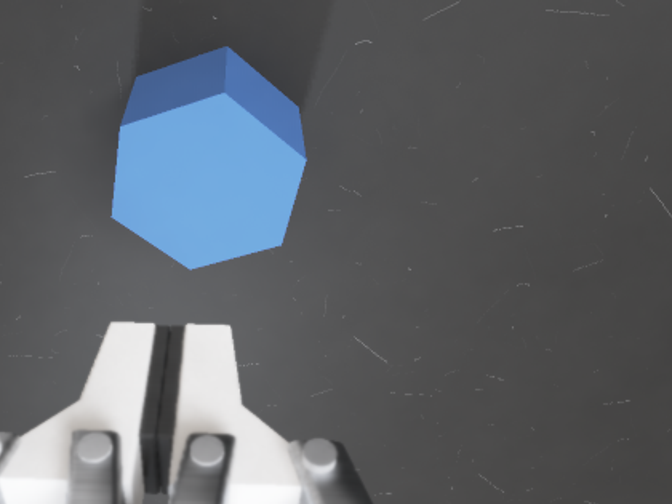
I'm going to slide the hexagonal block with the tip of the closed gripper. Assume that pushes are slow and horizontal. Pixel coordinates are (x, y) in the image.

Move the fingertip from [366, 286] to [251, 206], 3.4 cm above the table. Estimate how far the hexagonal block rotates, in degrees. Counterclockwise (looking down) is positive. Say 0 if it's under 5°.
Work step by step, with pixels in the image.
In the image, it goes mostly left.
The center of mass is at [208, 160]. Projected to the push's height, it's at [206, 175].
The push's line passes through the center of mass.
Pushing left, through the center of mass, slides it with almost no turn.
Answer: 0
